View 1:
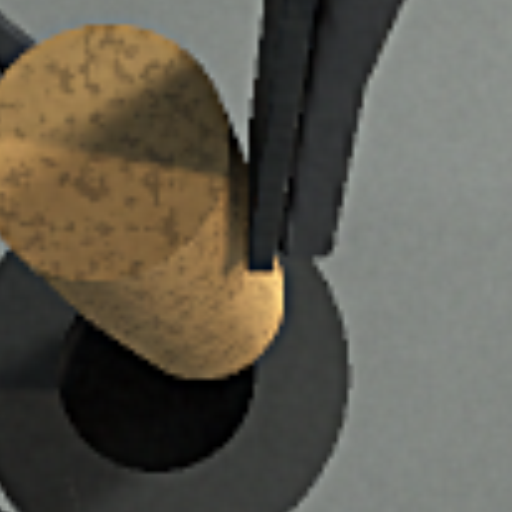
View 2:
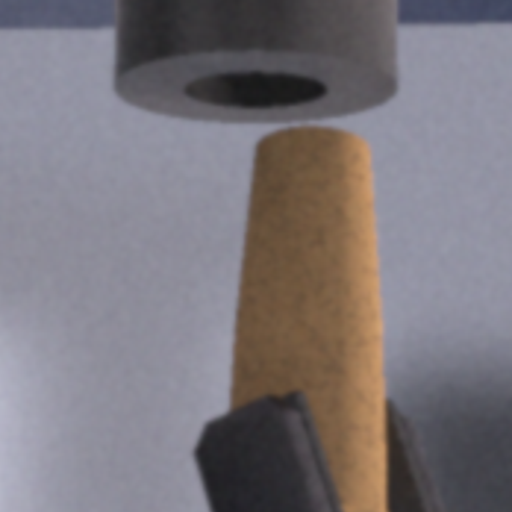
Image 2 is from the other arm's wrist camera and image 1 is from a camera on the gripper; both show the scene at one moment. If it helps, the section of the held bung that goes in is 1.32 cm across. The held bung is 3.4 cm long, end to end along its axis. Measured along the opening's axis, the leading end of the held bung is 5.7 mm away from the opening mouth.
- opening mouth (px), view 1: (156, 373)
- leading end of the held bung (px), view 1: (203, 299)
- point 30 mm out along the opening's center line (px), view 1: (167, 314)
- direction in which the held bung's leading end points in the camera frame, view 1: [0.20, 0.03, 0.98]
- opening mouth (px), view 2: (256, 90)
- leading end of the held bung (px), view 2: (312, 150)
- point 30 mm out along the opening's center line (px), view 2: (256, 411)
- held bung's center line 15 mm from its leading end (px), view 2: (308, 301)
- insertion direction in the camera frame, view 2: [0.00, -0.98, 0.18]
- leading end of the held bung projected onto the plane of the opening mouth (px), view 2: (311, 91)
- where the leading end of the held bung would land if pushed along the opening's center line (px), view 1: (200, 311)

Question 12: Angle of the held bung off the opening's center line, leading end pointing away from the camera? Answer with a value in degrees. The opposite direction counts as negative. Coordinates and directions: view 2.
12.5

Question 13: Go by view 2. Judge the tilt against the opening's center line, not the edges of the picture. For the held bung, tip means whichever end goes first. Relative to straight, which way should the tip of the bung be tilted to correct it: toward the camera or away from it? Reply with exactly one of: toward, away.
toward

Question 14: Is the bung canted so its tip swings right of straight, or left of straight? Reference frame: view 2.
Right

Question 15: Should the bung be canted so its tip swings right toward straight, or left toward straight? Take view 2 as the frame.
Left

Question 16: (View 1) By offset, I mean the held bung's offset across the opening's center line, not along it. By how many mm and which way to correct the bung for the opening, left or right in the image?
3.1 mm left

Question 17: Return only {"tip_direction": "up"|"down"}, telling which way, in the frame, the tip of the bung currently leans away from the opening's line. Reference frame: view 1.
{"tip_direction": "down"}

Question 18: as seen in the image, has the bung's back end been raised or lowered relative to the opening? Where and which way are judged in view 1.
it's been raised.

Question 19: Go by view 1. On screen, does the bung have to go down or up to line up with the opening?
Down

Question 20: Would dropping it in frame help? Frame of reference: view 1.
Yes
